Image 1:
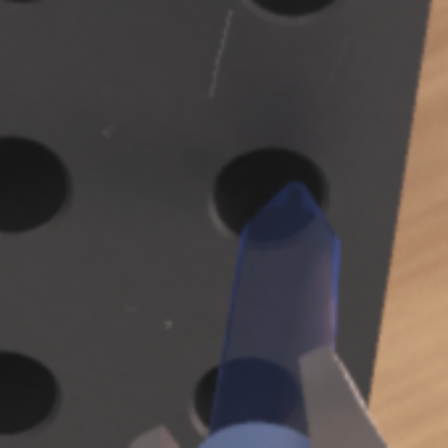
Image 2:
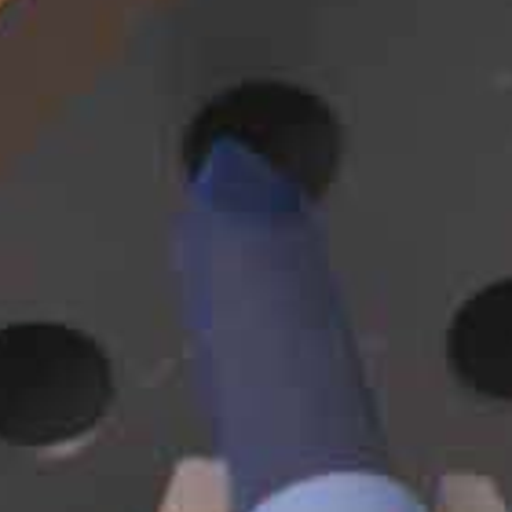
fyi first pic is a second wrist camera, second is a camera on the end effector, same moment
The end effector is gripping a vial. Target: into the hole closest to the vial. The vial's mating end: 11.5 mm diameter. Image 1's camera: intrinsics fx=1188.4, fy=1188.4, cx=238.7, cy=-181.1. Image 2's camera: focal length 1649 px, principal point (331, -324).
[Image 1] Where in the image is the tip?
(295, 191)

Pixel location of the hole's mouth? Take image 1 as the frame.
(269, 199)

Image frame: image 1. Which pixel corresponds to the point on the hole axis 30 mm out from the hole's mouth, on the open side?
(295, 382)

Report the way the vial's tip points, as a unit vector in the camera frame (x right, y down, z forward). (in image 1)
[0.11, -0.34, 0.94]

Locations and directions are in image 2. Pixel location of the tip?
(225, 152)

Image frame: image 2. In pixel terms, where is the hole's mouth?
(264, 156)

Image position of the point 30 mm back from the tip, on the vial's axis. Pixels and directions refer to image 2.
(291, 412)

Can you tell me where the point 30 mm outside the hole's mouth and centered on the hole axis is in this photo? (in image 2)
(273, 395)

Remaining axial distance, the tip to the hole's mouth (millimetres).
0 mm

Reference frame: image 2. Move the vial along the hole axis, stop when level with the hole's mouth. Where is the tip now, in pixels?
(225, 149)

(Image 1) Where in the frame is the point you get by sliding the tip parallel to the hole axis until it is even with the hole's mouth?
(295, 189)

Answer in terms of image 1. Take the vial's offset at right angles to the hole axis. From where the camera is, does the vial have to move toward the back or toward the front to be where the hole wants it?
back

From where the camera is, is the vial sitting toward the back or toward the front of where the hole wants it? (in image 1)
front

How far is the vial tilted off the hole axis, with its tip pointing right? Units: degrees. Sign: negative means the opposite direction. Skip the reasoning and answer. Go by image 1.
+10

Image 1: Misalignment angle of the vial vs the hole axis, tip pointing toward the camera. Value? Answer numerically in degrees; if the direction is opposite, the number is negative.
0

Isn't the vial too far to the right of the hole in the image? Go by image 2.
No

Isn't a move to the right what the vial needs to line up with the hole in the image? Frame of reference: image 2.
Yes
